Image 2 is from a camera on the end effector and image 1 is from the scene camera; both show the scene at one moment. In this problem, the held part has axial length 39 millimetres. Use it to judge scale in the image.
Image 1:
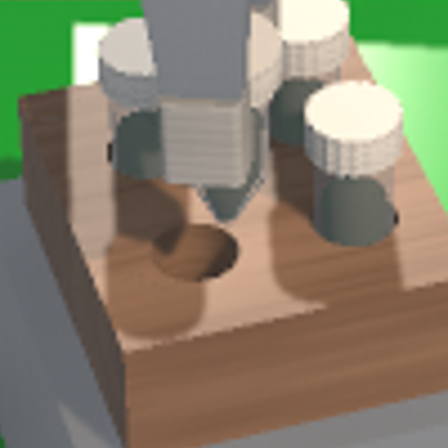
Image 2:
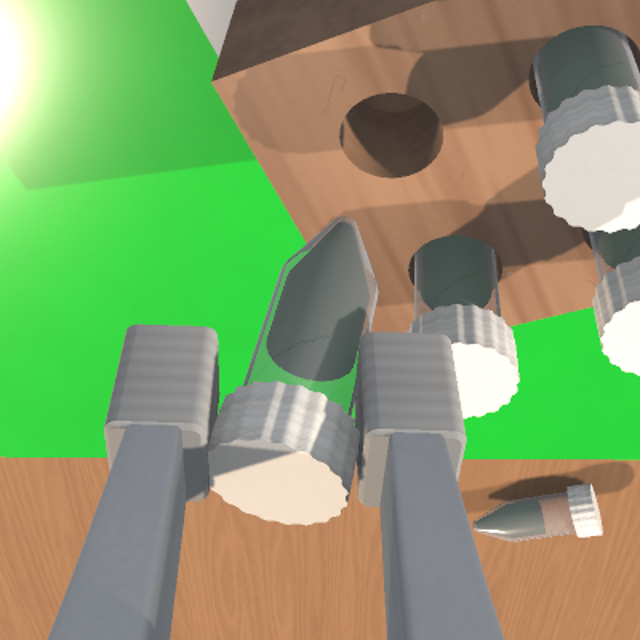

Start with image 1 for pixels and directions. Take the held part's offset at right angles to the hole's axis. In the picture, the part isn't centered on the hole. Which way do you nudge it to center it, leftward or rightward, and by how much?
Leftward, 4.9 mm

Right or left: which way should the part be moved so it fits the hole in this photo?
left

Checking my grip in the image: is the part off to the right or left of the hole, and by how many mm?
Right, 4.9 mm

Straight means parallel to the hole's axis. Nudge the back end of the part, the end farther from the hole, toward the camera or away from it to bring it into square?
Away from it

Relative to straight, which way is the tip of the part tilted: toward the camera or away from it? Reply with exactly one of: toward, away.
away

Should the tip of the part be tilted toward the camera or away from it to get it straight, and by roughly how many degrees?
Toward the camera, 8.0°

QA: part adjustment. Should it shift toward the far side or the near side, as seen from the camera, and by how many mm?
Far side, 6.3 mm
